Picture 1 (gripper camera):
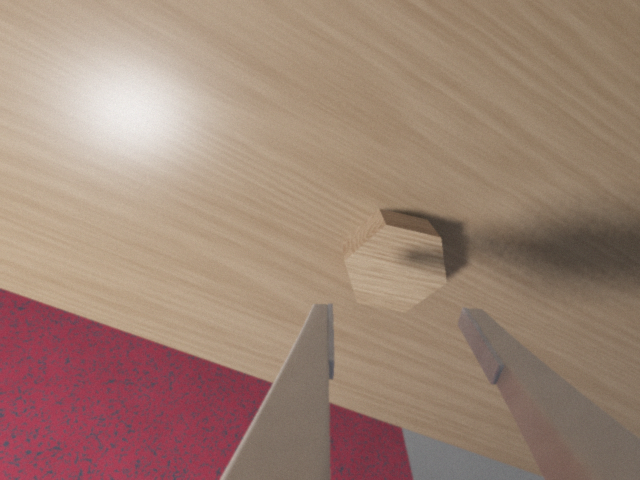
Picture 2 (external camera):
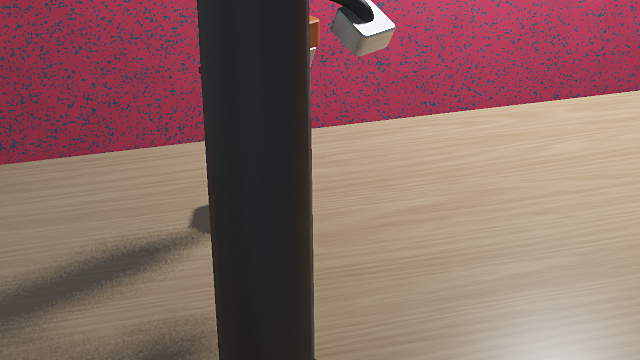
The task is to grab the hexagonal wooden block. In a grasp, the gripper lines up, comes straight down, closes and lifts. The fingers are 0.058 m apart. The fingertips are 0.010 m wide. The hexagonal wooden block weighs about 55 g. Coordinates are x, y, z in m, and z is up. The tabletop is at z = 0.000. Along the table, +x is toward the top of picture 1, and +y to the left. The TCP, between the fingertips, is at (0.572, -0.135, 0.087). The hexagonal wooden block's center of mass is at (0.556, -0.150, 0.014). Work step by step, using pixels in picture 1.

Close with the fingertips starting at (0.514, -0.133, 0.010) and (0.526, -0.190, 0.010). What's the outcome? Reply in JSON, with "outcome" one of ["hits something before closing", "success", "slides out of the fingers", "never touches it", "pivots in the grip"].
Open fingertips: (364, 305) and (440, 293)
Their height above the table: 0.010 m
Way in: clear.
The fingers overlap it by 0.017 m from their tips.
They meet a corner or a slope.
That's too steep for friction to hold.
Answer: {"outcome": "slides out of the fingers"}
